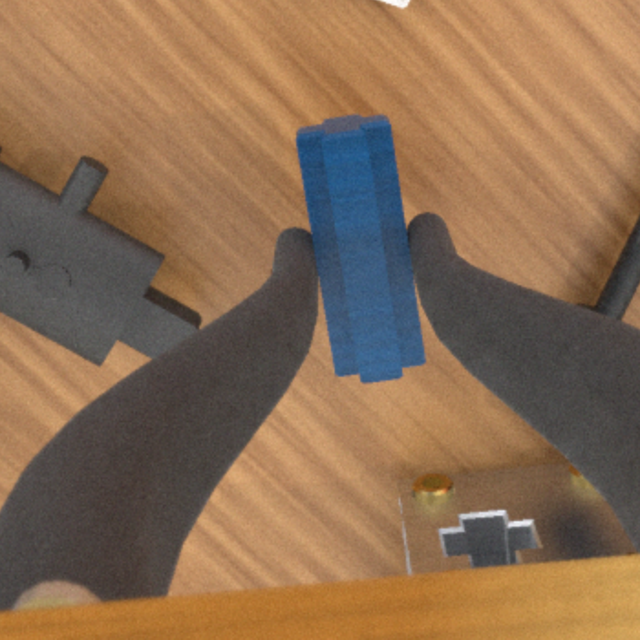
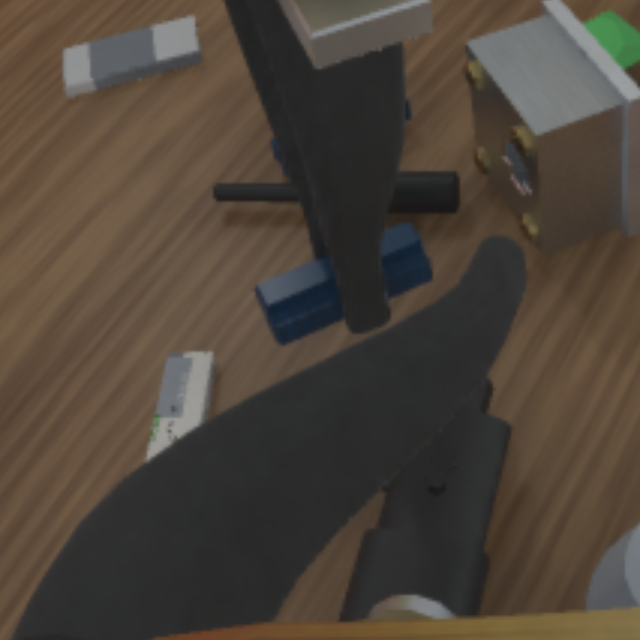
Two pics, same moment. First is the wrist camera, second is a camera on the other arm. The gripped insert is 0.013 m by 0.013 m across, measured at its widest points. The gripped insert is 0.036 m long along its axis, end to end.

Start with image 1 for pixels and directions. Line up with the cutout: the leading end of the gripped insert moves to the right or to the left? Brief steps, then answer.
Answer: Tip at x=380, y=364, cutout at x=489, y=538
Gap along the axis ≈ 29.3 mm
Pushed straight in, it lands at x=400, y=544
Its miss has a component of 88.9 px to the left
Scale that way ≈ 6.7 px/mm
Offset = 88.9 / 6.7 = 13.3 mm
Answer: right
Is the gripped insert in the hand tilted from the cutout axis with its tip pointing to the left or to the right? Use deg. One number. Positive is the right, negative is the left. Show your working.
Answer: Tip at x=380, y=364
30 mm back along its center line: x=348, y=164
If it were straight, that would be at x=357, y=163
The difference has a component of 9.0 px to the left
At about 7.23 px/mm, that's 9.0 / 7.23 = 1.2 mm
Its rear end leans asin(1.2 / 30) = 2° that way, so its tip points to the right
Answer: 2
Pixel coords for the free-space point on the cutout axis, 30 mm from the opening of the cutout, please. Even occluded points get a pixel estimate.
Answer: x=471, y=351
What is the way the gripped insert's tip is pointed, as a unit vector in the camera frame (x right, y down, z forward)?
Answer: [0.17, 0.96, 0.22]
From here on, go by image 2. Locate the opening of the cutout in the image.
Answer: x=515, y=164
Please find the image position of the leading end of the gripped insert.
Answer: x=419, y=250
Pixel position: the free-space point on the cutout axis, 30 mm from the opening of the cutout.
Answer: x=393, y=210
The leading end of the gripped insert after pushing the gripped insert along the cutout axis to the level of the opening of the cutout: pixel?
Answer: x=542, y=202
